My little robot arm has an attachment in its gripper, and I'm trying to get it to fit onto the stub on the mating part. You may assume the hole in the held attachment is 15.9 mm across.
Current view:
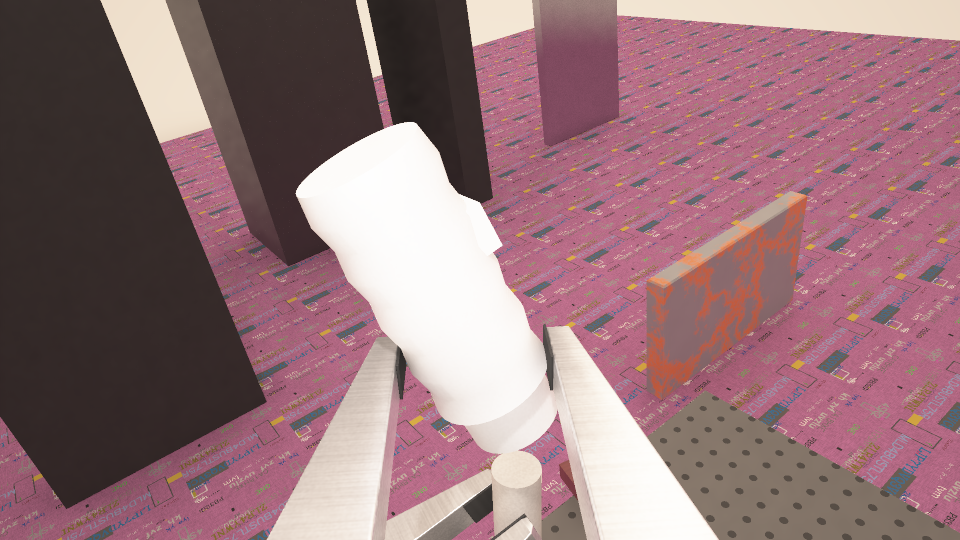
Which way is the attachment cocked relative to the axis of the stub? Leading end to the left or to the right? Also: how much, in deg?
Right, 24°
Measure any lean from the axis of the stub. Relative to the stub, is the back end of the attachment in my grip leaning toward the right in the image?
No
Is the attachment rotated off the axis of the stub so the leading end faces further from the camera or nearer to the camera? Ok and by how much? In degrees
Further, 2°
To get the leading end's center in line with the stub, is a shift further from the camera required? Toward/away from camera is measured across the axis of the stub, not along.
Yes
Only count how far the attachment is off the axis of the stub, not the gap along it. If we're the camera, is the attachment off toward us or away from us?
toward us
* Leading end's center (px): (515, 416)
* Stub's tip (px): (516, 468)
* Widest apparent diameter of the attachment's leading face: 93 px
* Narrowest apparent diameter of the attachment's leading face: 60 px
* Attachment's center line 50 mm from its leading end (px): (426, 273)
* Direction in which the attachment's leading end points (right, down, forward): [0.44, 0.78, 0.44]
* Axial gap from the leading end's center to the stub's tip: 0.022 m
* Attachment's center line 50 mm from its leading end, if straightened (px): (511, 251)
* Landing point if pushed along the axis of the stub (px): (516, 476)
